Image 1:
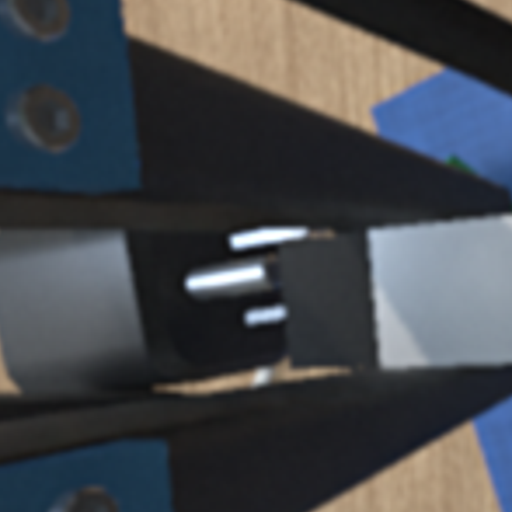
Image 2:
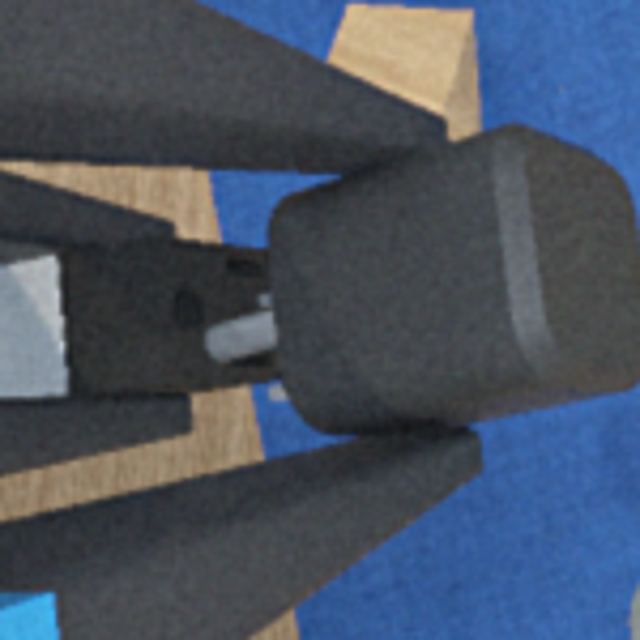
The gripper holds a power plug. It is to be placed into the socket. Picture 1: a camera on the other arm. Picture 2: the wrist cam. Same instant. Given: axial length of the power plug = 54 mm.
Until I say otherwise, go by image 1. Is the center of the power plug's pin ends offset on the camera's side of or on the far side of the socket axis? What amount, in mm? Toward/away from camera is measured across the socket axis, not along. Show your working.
Image 1: leading end at [305, 268], socket at [338, 301]
Image 2: leading end at [251, 346], socket at [221, 311]
Let g be the gap along the axis, d the offset away from image 1's camera, and s the offset downward in image 1
s ≈ -5.7 mm
In image 1 it looks 4.5 mm out along the axis: 0.71 g - 0.7 d - 0.02 s = 4.5
In image 2 it looks 2.7 mm out along the axis: 0.74 g + 0.66 d + 0.13 s = 2.7
Solving: g = 5.4 mm, d = -0.8 mm
=> 0.8 mm to the camera's side

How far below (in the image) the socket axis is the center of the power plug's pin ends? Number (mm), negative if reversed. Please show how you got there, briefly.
Leading end at [305, 268], socket at [338, 301]
Gap along the axis ≈ 5.4 mm
Pushed straight in, it lands at [330, 266]
Its miss has a component of 36.2 px up in the image
Scale that way ≈ 6.4 px/mm
Offset = 36.2 / 6.4 = 5.7 mm
=> -5.7

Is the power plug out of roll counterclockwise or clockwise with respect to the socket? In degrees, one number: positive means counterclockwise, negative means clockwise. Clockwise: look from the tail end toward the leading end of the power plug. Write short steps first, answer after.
Across its leading end, its midline runs from [296, 223] to [313, 312]
Matched to the socket, that would run from [298, 223] to [311, 312]
So it's rolled about 3° clockwise
=> -3
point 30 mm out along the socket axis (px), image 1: [203, 311]
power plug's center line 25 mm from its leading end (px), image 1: [190, 288]
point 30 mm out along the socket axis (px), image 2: [402, 278]
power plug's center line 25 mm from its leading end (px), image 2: [399, 307]
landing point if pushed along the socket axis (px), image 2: [219, 351]
